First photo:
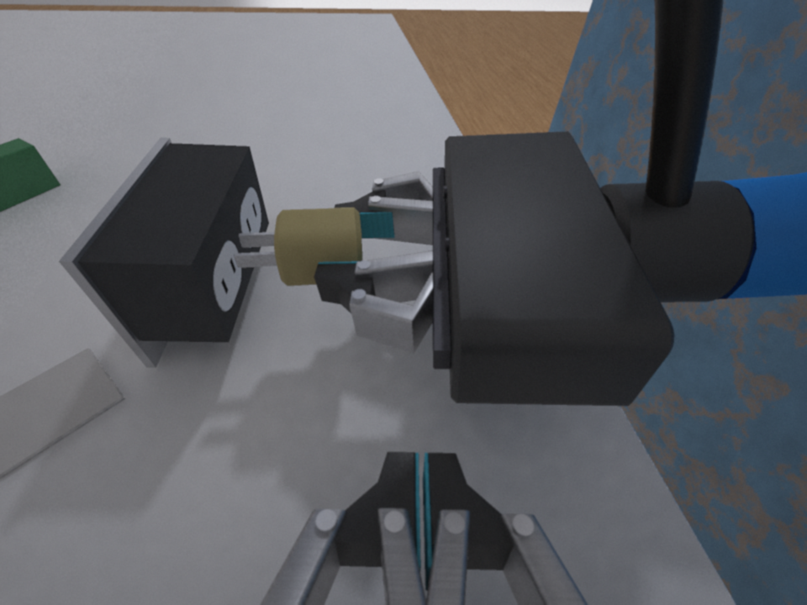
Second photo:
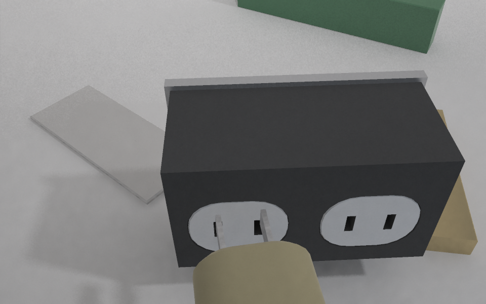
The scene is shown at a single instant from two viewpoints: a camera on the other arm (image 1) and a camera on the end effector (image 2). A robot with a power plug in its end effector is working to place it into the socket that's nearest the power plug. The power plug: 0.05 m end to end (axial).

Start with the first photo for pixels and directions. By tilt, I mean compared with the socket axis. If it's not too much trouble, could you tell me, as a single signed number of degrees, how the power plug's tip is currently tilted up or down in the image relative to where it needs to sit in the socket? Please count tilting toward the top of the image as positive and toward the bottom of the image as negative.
-4°
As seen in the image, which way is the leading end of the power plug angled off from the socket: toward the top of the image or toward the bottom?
bottom
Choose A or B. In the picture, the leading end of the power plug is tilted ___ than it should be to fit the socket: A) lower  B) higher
A
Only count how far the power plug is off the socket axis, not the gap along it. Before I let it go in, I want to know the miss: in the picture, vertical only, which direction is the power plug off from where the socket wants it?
Up
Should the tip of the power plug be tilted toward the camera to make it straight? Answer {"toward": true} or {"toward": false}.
{"toward": false}
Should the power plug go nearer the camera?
No
